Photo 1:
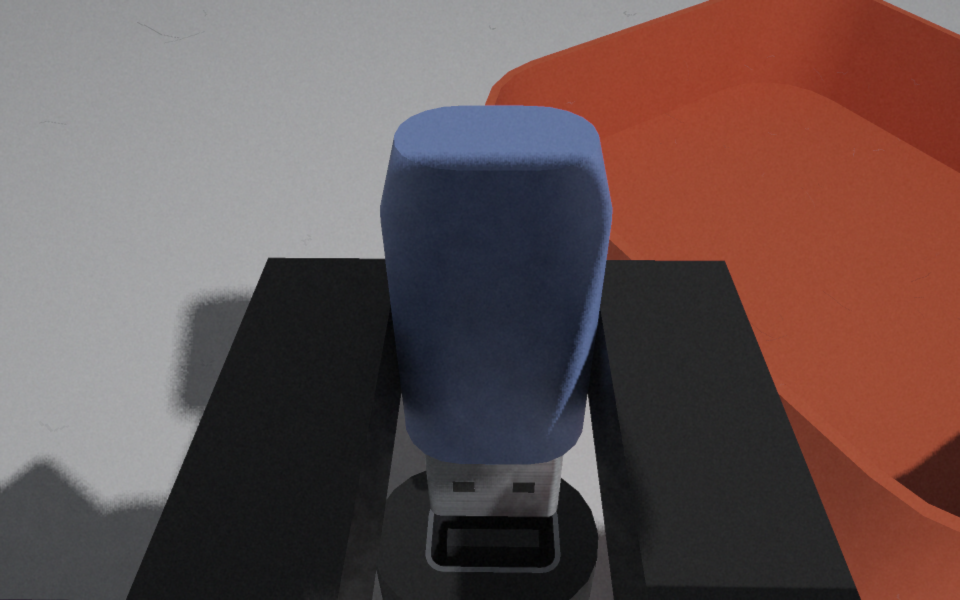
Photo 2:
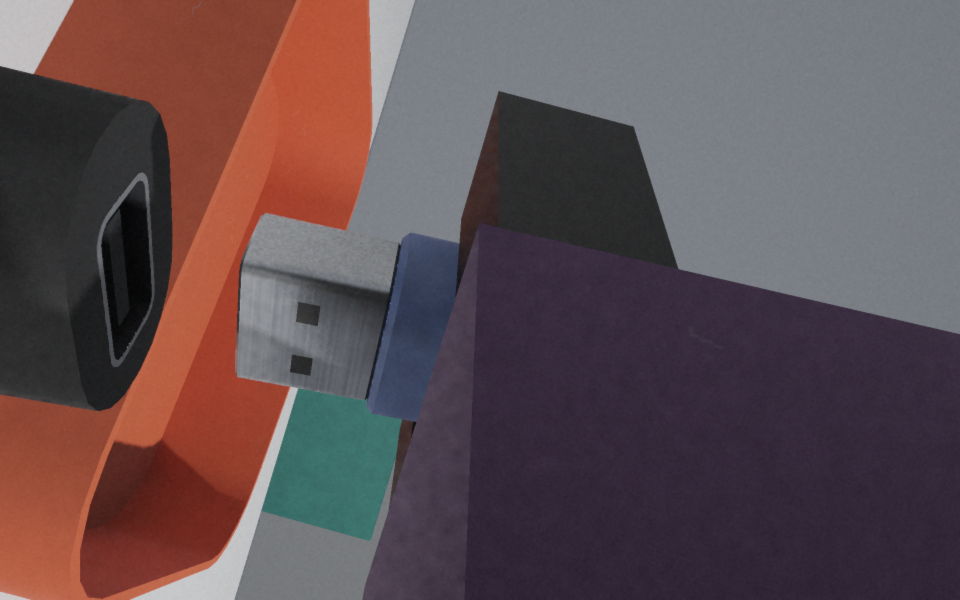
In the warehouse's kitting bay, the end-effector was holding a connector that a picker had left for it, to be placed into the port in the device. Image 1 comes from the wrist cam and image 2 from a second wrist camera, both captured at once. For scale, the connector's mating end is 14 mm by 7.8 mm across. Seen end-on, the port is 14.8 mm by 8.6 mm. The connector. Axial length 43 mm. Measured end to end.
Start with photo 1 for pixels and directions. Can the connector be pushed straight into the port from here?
Yes. It's lined up and straight, so push it straight in.
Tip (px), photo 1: (493, 486)
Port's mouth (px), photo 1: (493, 534)
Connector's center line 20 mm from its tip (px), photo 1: (494, 362)
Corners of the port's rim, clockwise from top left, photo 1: (434, 503), (551, 504), (555, 568), (429, 566)
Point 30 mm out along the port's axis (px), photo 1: (494, 362)
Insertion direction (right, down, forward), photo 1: [0.00, 0.75, 0.66]
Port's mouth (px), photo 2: (129, 272)
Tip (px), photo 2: (248, 296)
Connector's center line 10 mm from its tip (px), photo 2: (363, 319)
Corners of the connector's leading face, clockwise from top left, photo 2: (264, 205), (256, 323), (233, 382), (238, 262)
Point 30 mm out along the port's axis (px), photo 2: (473, 342)
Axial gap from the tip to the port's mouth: 9.9 mm
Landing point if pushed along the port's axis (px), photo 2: (129, 272)
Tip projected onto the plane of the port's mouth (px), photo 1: (493, 533)

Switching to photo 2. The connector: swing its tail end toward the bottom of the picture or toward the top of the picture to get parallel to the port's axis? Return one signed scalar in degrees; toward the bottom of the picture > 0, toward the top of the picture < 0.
0
